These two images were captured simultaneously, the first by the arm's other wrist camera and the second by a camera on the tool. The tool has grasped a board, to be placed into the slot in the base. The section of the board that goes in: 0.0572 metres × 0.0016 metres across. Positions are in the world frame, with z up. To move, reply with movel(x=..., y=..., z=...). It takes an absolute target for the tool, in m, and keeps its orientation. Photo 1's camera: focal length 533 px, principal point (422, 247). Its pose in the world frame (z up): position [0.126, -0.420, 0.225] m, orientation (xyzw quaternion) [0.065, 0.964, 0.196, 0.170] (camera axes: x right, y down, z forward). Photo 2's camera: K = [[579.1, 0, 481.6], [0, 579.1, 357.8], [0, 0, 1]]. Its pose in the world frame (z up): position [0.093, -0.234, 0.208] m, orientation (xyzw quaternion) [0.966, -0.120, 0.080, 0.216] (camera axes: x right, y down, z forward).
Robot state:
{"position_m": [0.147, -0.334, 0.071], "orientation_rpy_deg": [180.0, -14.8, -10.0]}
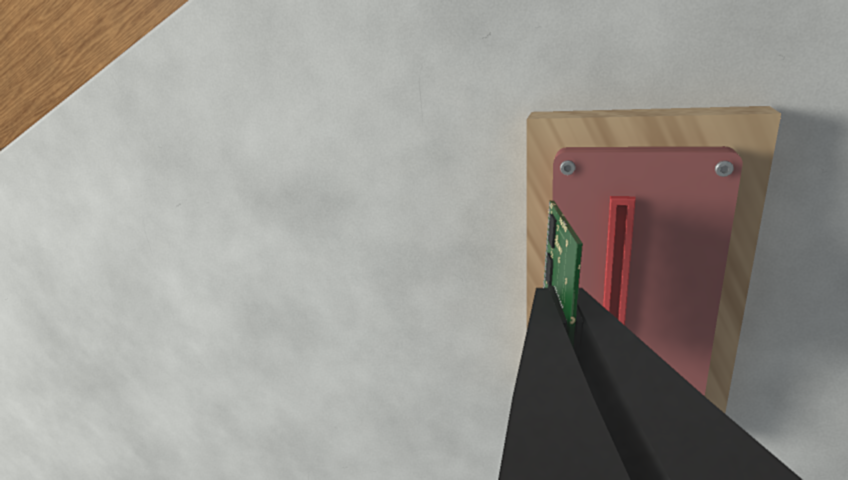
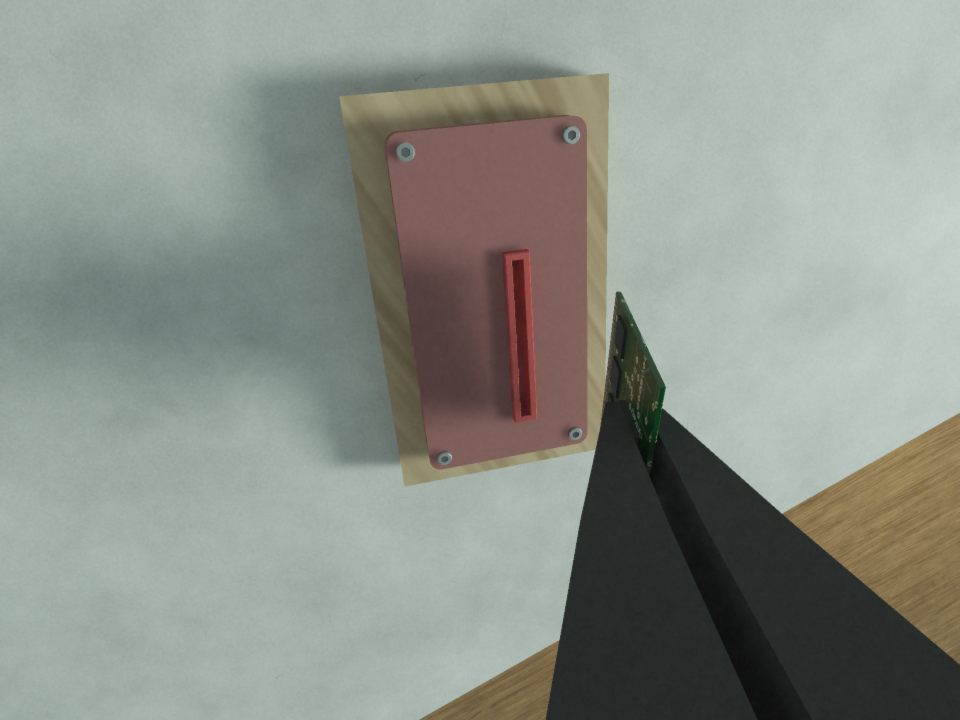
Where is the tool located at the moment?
[0.147, -0.334, 0.071]
